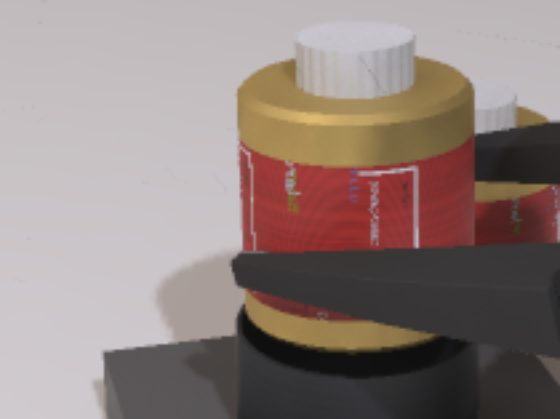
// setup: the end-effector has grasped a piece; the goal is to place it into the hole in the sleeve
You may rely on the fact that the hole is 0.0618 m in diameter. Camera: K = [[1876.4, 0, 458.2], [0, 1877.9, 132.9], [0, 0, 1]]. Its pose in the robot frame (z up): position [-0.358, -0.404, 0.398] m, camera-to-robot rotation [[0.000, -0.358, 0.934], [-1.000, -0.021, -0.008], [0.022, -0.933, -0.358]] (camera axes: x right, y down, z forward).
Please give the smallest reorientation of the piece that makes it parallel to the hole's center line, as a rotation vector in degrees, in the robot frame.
[1, -3, 0]

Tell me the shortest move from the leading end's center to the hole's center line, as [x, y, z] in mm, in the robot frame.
[-0.7, 0.4, 0.0]

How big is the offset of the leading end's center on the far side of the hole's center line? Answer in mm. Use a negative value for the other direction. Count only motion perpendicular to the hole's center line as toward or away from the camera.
+0.7

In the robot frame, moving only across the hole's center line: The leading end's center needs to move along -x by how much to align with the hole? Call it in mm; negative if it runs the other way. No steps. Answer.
+0.7

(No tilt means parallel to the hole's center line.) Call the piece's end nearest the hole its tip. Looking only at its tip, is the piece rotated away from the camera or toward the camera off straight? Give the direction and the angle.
Toward the camera, 3°

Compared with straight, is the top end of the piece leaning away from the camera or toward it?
Away
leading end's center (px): (360, 308)
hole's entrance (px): (358, 319)
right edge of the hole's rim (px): (475, 319)
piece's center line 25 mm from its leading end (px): (358, 219)
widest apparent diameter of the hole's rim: 234 px
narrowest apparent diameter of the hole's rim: 105 px
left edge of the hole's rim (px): (241, 320)
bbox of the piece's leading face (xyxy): [253, 268, 466, 352]
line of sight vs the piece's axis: 67°
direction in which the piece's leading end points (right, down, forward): [0.00, 0.95, 0.31]
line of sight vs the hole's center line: 63°
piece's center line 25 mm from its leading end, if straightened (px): (360, 221)
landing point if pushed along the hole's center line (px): (360, 318)
